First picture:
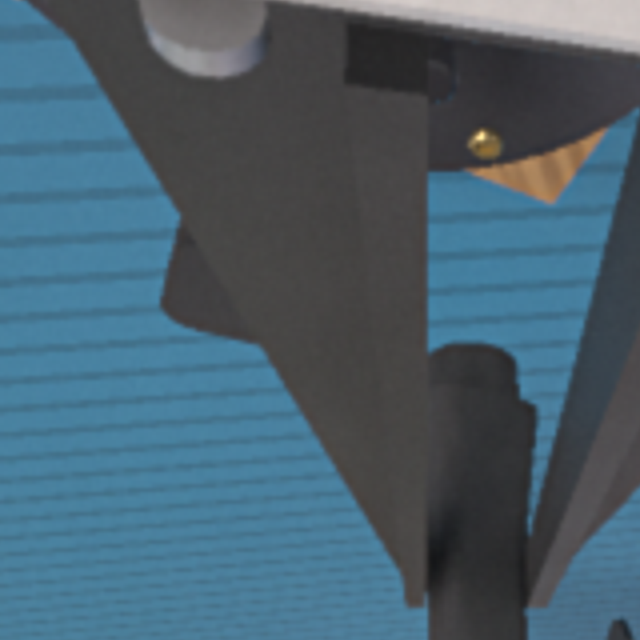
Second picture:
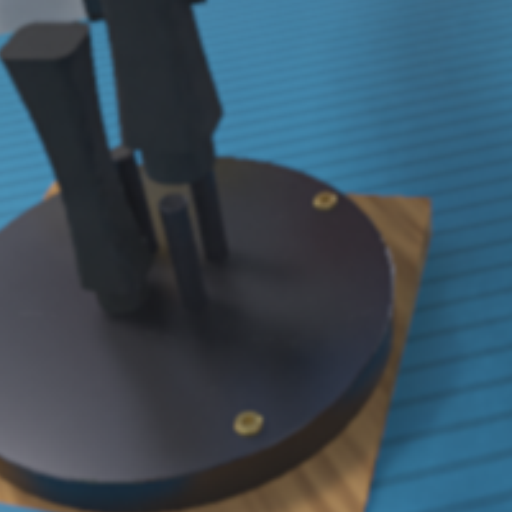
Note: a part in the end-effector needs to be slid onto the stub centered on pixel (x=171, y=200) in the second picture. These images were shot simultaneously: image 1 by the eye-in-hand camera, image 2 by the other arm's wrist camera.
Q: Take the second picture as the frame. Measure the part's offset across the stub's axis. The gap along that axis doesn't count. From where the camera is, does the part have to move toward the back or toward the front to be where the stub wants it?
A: back

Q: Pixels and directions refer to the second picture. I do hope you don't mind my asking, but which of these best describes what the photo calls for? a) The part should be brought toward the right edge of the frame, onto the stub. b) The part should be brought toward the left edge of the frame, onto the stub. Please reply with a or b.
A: b

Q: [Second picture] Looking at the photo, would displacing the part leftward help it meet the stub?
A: Yes

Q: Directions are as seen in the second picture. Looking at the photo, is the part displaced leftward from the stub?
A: No
